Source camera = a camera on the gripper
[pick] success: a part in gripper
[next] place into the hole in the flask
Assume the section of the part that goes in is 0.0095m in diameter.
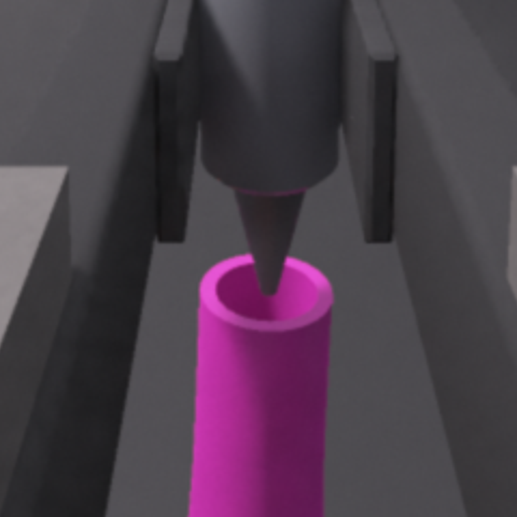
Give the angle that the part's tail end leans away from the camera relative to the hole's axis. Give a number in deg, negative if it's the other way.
-4
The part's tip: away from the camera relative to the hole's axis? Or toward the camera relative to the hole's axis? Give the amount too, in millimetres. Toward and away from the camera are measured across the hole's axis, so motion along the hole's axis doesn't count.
toward, 4.9 mm
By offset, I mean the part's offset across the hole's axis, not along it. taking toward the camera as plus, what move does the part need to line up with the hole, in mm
-4.9 mm
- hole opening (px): [266, 290]
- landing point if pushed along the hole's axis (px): [268, 315]
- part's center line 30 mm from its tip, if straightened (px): [280, 29]
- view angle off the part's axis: 55°
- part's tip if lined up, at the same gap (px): [267, 266]
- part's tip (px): [269, 290]
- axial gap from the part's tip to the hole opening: 2.9 mm
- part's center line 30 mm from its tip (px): [270, 35]
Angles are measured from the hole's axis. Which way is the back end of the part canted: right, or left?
It's canted left.
